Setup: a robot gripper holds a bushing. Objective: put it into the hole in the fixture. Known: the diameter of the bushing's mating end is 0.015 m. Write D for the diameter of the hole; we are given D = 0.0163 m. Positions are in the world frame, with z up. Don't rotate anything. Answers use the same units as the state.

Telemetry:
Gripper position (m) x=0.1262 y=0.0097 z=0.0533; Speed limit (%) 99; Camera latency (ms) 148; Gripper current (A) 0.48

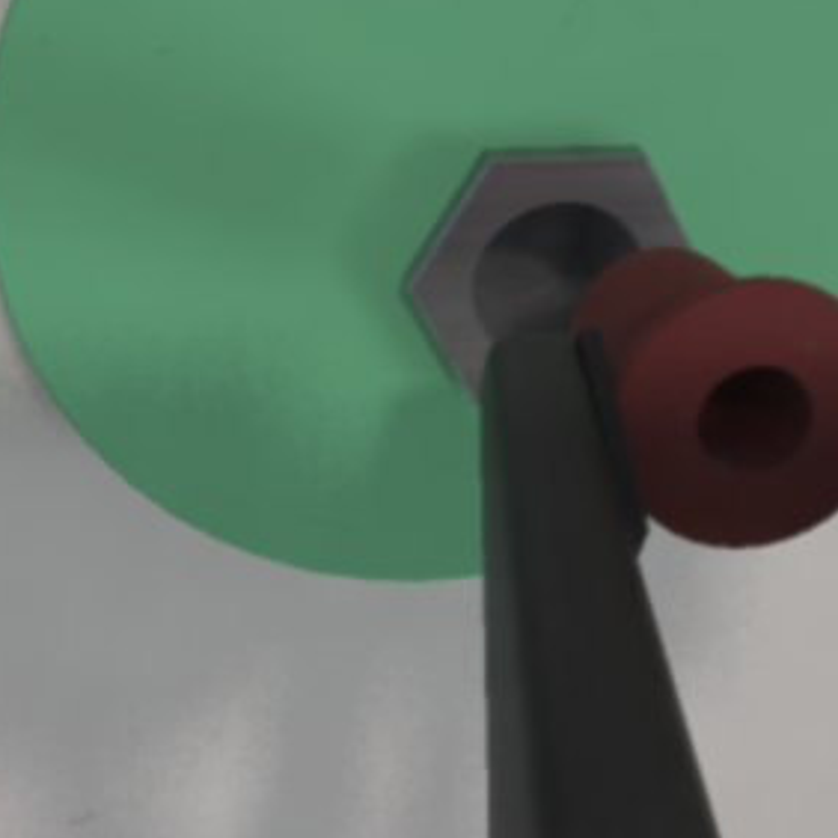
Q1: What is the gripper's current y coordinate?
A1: 0.0097
